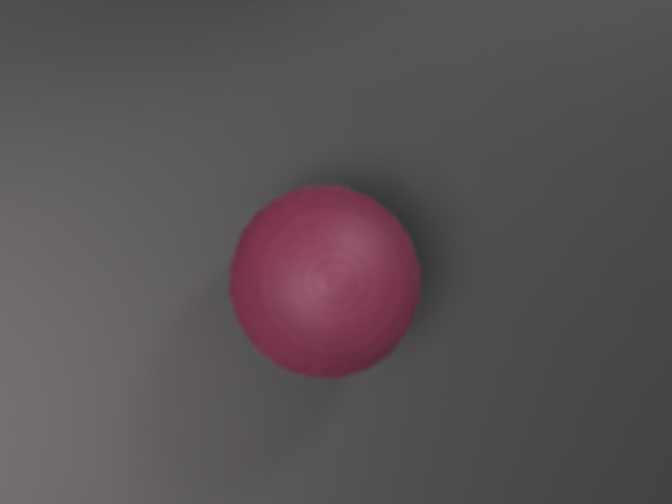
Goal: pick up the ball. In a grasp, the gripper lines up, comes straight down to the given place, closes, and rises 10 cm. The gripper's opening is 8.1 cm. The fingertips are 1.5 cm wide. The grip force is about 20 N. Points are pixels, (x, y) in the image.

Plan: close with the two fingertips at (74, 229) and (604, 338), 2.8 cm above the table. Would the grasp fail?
Yes.
